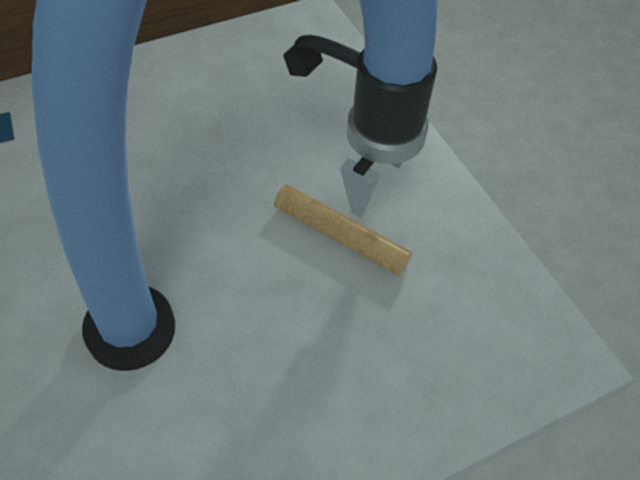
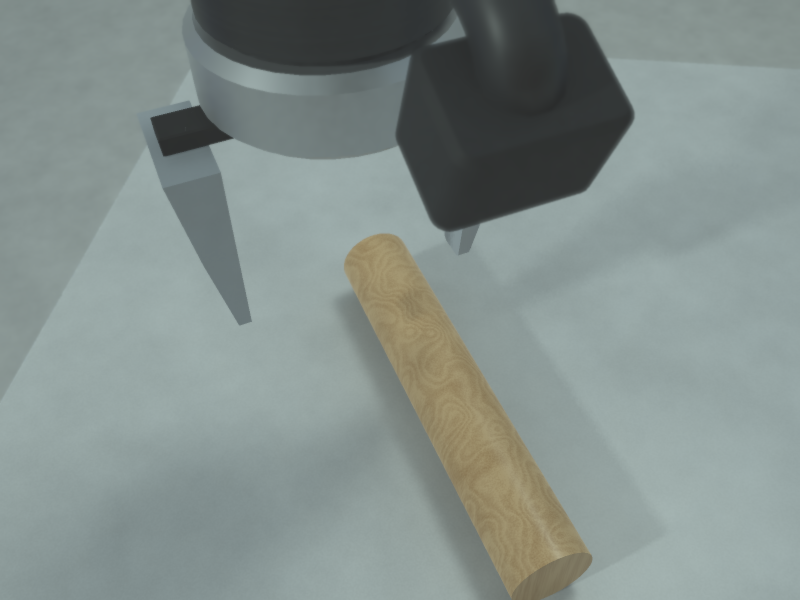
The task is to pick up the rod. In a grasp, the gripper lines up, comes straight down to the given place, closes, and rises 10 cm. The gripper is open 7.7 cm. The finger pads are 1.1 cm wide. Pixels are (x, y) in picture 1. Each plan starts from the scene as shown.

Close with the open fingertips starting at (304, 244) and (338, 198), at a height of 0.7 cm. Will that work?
Yes.

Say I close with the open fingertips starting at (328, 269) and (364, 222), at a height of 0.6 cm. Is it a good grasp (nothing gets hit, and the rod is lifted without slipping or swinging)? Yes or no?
Yes

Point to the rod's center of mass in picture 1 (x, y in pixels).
(341, 228)

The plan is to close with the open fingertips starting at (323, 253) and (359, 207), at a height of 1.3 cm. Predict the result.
It's held firmly, and lifts cleanly.

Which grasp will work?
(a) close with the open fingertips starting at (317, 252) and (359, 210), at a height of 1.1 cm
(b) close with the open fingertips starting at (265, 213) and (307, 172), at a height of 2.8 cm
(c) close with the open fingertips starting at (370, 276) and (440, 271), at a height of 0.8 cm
(a)

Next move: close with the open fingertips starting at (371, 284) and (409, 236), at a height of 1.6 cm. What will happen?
It's held firmly, and lifts cleanly.

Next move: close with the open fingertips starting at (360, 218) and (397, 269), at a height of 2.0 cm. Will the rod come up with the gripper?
No.

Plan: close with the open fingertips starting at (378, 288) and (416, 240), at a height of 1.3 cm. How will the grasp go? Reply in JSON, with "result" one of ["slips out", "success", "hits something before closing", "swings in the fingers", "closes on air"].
{"result": "success"}
